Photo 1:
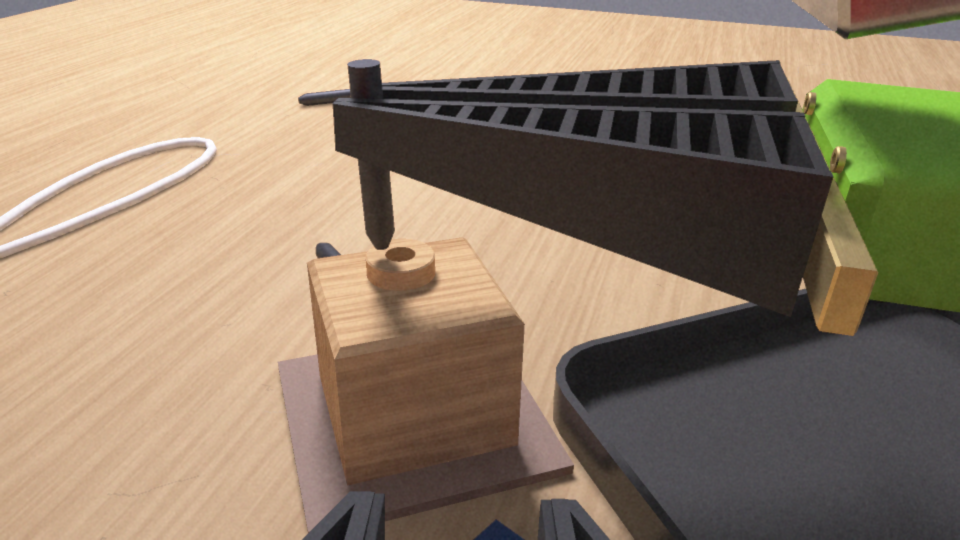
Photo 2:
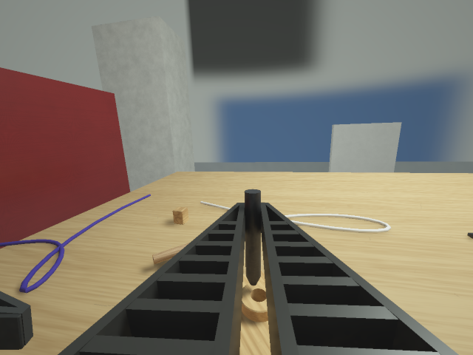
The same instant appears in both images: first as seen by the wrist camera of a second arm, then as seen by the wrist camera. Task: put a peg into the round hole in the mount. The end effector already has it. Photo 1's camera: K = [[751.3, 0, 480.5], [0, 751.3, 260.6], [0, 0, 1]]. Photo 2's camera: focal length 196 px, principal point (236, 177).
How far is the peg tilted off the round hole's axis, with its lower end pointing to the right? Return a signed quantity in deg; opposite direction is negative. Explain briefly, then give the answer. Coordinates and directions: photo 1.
Lower end at (381, 246)
30 mm back along its center line: (370, 134)
If it were straight, that would be at (375, 135)
The difference has a component of 4.7 px to the left
At about 4.27 px/mm, that's 4.7 / 4.27 = 1.1 mm
Its rear end leans asin(1.1 / 30) = 2° that way, so its lower end points to the right
Answer: 2
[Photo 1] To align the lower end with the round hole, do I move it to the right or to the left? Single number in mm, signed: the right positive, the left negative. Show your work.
Lower end at (381, 246), round hole at (400, 254)
Gap along the axis ≈ 3.0 mm
Pushed straight in, it lands at (382, 257)
Its miss has a component of 18.1 px to the left
Scale that way ≈ 3.89 px/mm
Offset = 18.1 / 3.89 = 4.7 mm
Answer: 4.7
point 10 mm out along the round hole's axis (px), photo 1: (398, 219)
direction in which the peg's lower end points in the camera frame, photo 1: [0.02, 0.87, 0.49]
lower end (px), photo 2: (253, 283)
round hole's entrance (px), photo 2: (258, 294)
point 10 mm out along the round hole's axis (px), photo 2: (258, 276)
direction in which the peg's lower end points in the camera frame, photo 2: [0.02, 0.98, 0.19]
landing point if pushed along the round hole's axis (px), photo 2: (253, 288)
